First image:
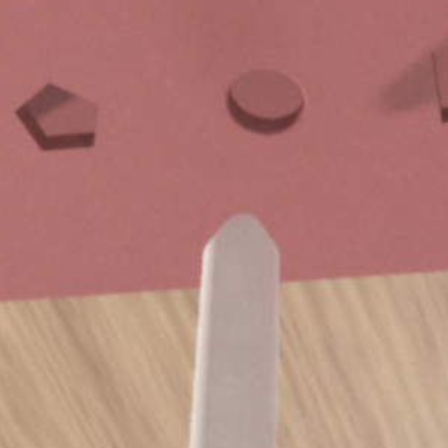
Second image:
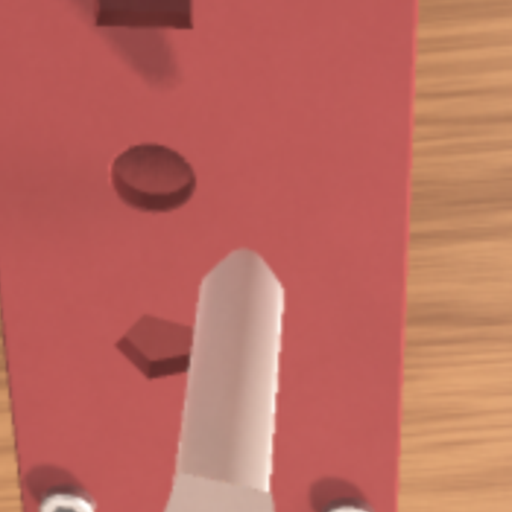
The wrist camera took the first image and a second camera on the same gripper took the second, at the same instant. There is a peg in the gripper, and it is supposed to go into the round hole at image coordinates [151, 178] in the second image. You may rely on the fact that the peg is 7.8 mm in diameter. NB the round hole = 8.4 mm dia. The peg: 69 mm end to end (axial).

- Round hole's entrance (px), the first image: [266, 102]
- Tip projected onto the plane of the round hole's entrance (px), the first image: [250, 177]
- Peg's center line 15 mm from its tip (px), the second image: [233, 366]
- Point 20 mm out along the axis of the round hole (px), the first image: [248, 225]
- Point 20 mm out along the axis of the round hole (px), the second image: [125, 316]
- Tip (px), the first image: [243, 227]
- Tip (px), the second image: [244, 264]
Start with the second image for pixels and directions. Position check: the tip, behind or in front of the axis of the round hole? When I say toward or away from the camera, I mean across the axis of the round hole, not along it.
Behind
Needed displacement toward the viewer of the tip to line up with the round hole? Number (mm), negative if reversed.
+2
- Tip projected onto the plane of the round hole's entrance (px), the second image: [250, 208]
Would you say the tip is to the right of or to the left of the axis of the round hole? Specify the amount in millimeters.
10 mm right
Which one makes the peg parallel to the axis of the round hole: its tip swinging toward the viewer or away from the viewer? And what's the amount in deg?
4 degrees toward
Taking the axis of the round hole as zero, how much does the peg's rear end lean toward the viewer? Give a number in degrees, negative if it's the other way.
+4
